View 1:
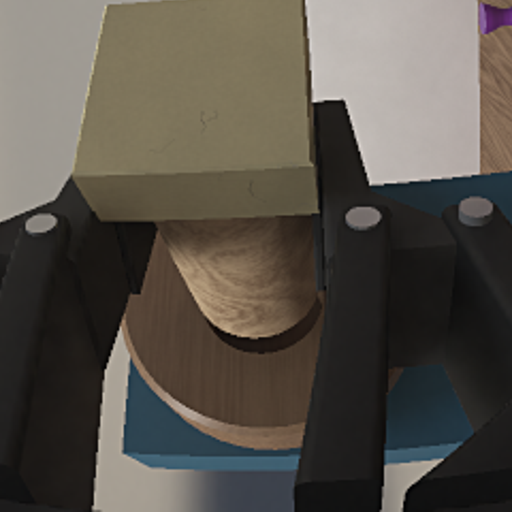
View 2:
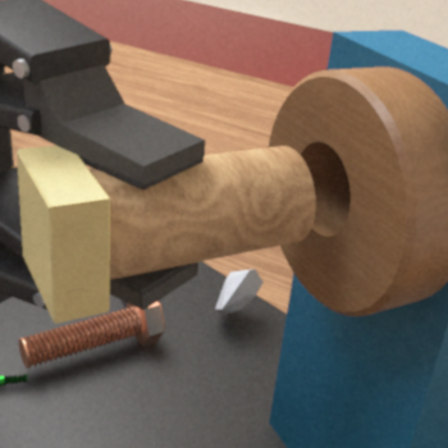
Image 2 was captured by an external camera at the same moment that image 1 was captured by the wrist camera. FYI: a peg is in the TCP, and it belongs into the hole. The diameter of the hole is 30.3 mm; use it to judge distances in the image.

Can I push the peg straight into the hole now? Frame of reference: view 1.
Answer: Yes. It's lined up and straight, so push it straight in.
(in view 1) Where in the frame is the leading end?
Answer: (256, 278)
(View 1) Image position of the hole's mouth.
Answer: (262, 296)
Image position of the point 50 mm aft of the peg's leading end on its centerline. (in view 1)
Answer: (223, 169)
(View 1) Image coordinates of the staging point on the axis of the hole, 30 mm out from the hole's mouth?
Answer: (247, 247)
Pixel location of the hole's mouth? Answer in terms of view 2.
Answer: (321, 189)
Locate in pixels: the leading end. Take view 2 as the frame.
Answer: (287, 194)
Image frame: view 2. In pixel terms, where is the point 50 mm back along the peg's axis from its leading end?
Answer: (133, 218)
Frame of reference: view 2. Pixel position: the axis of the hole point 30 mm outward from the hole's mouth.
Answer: (238, 202)
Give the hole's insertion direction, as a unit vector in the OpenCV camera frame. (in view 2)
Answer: [0.87, -0.15, 0.47]
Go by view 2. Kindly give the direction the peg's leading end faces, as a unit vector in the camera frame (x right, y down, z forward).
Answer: [0.87, -0.15, 0.48]
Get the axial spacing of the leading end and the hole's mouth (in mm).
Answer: 12.6 mm
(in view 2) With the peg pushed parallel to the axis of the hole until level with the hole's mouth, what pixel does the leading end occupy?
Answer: (321, 189)
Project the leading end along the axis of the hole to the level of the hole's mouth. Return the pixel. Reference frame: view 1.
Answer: (262, 296)
